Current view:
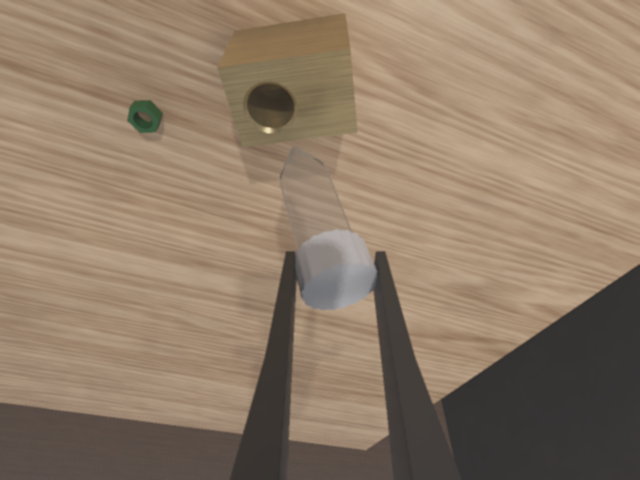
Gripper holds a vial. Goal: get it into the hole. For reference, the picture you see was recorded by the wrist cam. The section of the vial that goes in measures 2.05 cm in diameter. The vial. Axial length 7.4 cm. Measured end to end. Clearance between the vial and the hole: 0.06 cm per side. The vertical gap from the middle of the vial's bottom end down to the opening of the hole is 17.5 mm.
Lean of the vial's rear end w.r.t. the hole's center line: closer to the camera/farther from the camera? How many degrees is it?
1 degree farther
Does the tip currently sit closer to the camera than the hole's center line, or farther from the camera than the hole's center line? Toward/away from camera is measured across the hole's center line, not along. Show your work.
Tip at (295, 151), hole at (270, 108)
Gap along the axis ≈ 17.5 mm
Pushed straight in, it lands at (296, 130)
Its miss has a component of 17.6 px farther from the camera
Scale that way ≈ 1.98 px/mm
Offset = 17.6 / 1.98 = 8.9 mm
So: Farther
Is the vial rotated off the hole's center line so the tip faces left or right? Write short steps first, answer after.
Tip at (295, 151)
50 mm back along its center line: (322, 233)
If it were straight, that would be at (288, 229)
The difference has a component of 34.0 px right
At about 2.8 px/mm, that's 34.0 / 2.8 = 12.1 mm
Its rear end leans asin(12.1 / 50) = 14° that way, so its tip points left
So: Left
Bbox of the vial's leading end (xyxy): [289, 146, 300, 156]
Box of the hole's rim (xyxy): [246, 85, 294, 130]
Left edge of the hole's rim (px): (246, 104)
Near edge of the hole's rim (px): (272, 85)
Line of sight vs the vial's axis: 37 degrees
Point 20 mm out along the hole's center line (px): (266, 131)
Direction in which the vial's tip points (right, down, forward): [-0.23, -0.73, 0.64]
